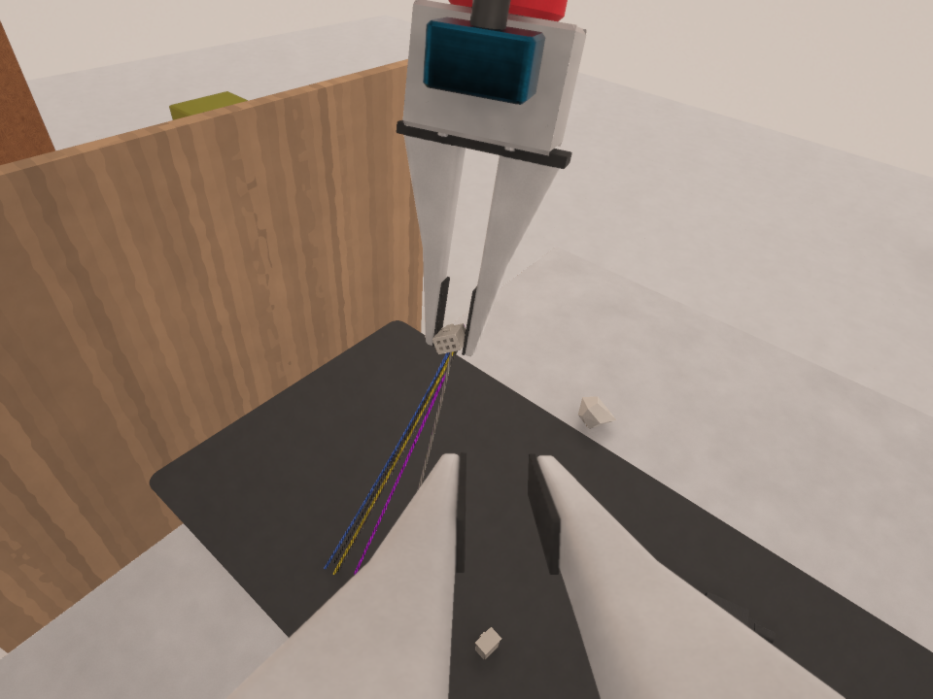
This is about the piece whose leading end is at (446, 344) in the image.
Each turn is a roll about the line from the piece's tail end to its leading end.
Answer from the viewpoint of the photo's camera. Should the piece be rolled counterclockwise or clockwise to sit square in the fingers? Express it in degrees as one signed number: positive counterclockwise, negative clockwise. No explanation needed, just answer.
-29.1
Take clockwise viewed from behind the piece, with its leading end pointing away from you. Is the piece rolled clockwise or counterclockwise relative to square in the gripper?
clockwise
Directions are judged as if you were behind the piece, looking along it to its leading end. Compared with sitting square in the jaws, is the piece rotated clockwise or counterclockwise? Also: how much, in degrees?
clockwise, 29.1°
